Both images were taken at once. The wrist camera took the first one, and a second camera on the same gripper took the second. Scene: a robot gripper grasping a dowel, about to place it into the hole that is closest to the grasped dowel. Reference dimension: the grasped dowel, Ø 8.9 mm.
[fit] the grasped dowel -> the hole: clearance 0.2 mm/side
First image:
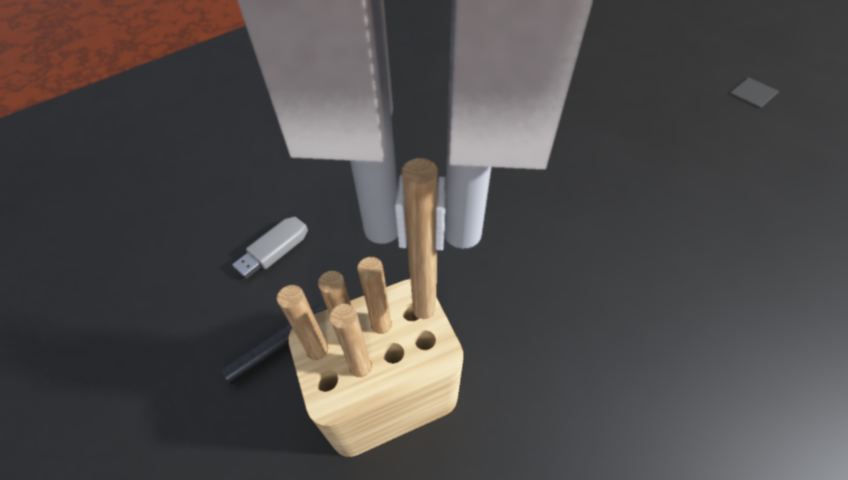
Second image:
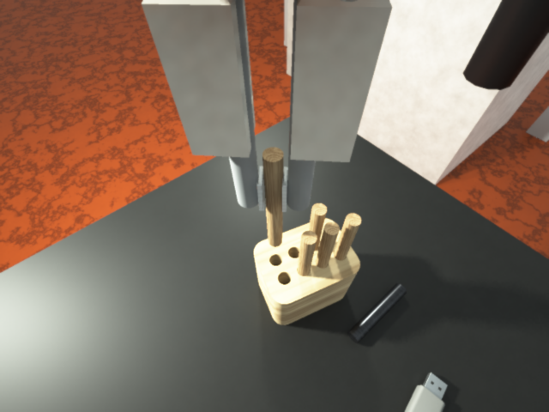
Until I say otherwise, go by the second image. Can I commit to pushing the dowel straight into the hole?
Yes. It's lined up and straight, so guide it straight in.
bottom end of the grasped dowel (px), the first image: (424, 308)
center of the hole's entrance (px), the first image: (425, 340)
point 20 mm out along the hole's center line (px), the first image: (424, 318)
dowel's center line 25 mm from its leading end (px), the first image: (423, 273)
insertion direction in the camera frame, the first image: [0.01, 0.59, 0.81]
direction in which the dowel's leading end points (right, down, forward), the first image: [0.02, 0.59, 0.81]
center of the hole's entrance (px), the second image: (275, 260)
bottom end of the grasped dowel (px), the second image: (275, 240)
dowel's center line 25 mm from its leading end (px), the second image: (274, 218)
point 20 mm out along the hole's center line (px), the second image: (275, 246)
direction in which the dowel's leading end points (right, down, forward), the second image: [0.02, 0.59, 0.81]
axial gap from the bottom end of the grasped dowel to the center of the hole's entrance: 28.3 mm
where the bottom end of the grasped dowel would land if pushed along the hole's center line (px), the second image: (275, 260)
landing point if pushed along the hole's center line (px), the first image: (425, 339)
